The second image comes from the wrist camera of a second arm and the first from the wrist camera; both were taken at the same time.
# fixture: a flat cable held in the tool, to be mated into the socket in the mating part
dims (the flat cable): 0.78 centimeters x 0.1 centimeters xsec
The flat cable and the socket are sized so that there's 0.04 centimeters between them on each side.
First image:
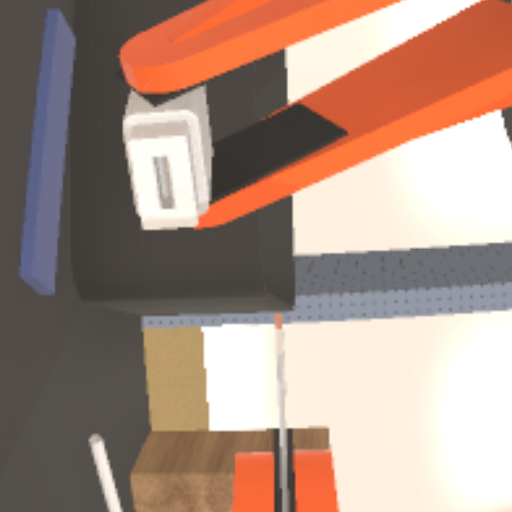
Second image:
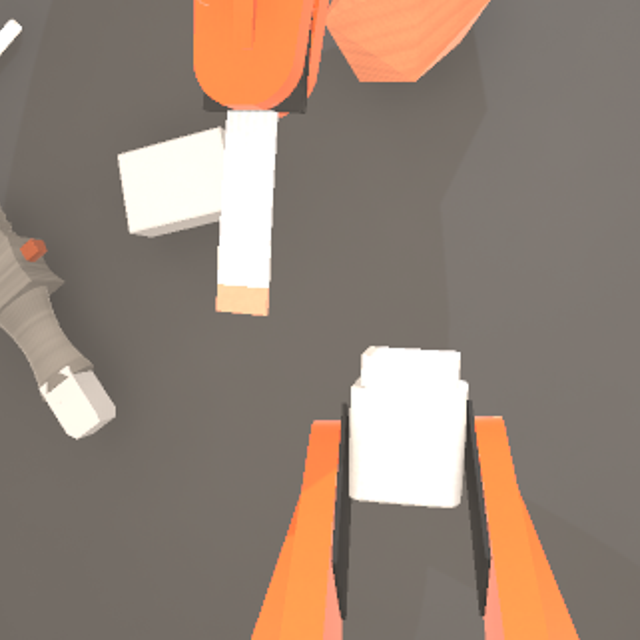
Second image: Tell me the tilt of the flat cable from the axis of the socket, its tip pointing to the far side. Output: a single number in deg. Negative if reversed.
-1

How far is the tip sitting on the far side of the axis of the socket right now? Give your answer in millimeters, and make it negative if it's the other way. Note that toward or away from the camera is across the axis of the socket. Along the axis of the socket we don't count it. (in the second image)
-9.6

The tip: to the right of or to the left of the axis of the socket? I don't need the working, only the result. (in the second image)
Left

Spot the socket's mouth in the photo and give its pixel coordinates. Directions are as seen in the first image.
(163, 184)

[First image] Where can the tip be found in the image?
(279, 333)

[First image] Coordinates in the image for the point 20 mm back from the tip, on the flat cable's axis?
(282, 422)

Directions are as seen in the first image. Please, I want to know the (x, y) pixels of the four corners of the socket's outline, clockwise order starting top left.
(153, 158), (166, 157), (174, 209), (161, 210)

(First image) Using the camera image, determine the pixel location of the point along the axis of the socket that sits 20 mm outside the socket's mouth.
(153, 259)

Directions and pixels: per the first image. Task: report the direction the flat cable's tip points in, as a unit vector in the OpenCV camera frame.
[-0.01, -0.40, 0.92]

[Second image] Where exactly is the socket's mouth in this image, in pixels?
(412, 353)

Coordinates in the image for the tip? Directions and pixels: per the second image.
(242, 313)

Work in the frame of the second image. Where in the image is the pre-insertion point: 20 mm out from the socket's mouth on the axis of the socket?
(418, 229)

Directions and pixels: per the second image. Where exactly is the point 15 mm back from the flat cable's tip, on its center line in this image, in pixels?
(246, 210)

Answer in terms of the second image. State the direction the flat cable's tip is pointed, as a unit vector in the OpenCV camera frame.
[-0.05, 1.00, -0.08]

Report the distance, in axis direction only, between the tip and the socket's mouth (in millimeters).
6.7

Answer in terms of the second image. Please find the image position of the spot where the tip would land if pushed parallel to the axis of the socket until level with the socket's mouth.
(241, 358)

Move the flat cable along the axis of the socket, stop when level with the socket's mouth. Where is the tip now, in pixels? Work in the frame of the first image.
(278, 307)
